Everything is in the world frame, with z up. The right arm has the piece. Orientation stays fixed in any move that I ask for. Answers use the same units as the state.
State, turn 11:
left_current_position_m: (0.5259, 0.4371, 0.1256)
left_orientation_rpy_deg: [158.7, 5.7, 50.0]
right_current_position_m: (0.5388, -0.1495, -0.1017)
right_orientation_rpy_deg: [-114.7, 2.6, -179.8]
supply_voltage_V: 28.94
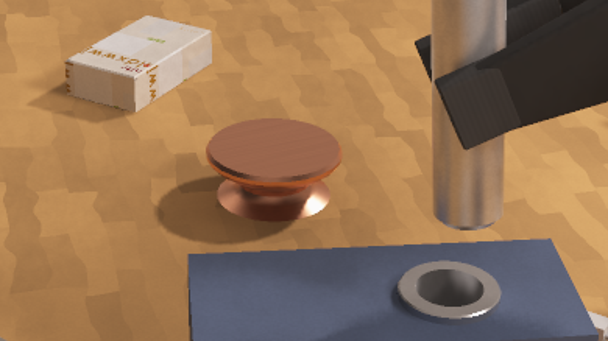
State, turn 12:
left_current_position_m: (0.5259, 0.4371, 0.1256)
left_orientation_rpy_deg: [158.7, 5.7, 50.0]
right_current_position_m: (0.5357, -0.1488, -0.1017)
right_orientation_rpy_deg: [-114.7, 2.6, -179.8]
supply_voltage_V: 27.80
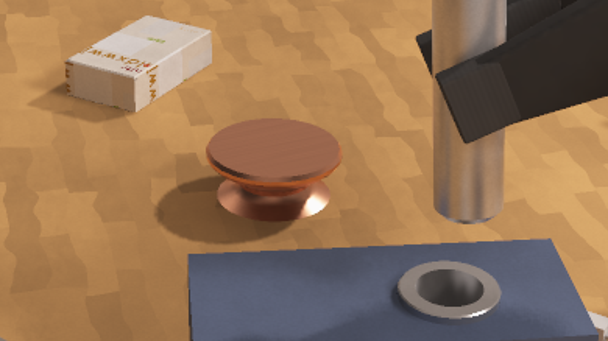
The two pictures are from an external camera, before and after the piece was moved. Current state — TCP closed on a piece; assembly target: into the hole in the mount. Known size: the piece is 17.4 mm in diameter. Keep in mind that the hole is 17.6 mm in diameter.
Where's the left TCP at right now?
(0.5259, 0.4371, 0.1256)

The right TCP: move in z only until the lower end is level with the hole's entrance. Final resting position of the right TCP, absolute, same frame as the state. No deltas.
(0.5357, -0.1488, -0.1234)

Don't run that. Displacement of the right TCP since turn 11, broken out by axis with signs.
(-0.0031, 0.0007, 0.0000)
